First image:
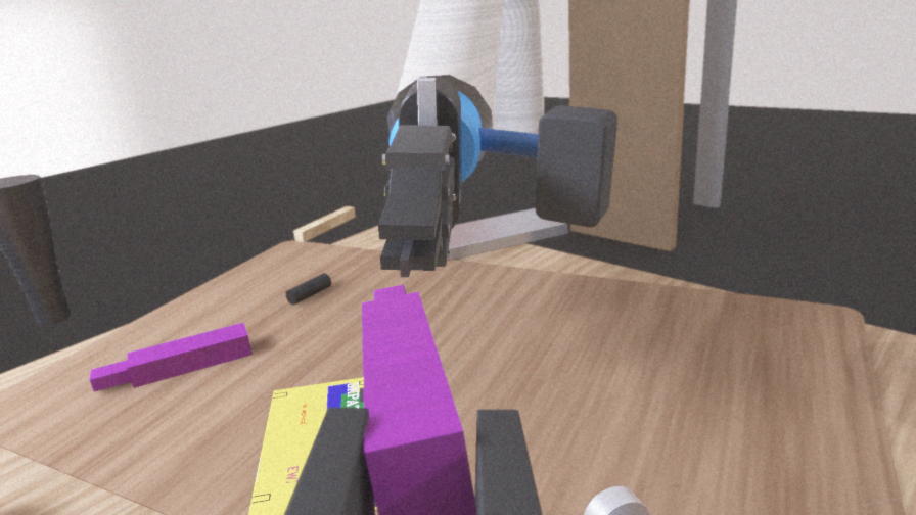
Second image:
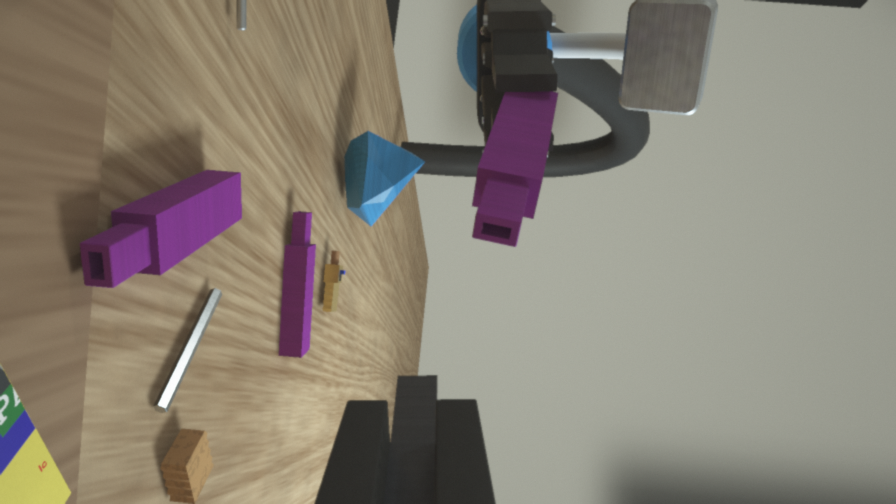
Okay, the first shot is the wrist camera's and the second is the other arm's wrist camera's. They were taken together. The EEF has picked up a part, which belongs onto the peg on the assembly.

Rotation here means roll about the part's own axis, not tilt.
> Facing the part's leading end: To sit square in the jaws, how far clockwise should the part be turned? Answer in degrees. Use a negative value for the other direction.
-9
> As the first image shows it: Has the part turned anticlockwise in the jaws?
Yes
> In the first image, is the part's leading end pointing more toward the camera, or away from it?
Away
